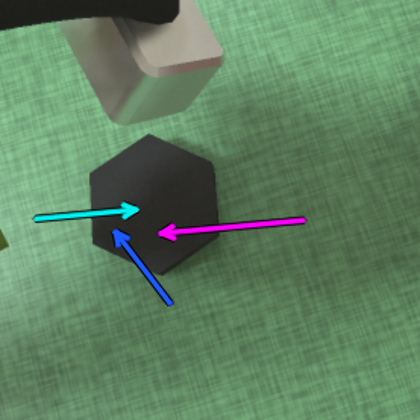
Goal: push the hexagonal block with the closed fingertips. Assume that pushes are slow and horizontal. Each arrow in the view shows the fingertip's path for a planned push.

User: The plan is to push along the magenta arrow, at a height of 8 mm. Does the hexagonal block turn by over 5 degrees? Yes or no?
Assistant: Yes
